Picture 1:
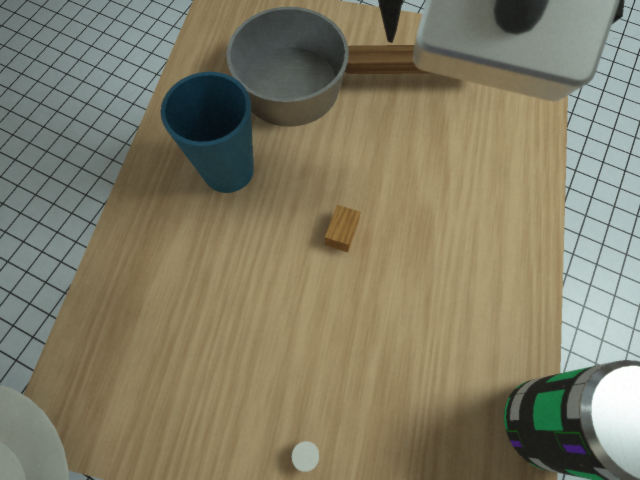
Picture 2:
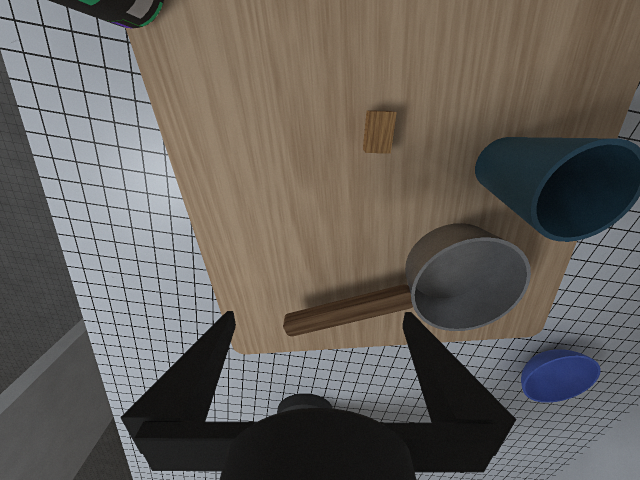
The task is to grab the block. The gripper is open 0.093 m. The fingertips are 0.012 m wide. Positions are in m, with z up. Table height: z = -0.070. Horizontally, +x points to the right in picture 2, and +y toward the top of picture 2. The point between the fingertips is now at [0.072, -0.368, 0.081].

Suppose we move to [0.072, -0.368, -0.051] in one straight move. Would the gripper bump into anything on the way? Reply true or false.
false

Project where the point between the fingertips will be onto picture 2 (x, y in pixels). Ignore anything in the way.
[319, 222]

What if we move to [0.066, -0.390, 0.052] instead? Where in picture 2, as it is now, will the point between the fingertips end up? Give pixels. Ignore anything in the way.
[310, 311]

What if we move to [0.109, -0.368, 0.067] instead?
[380, 301]
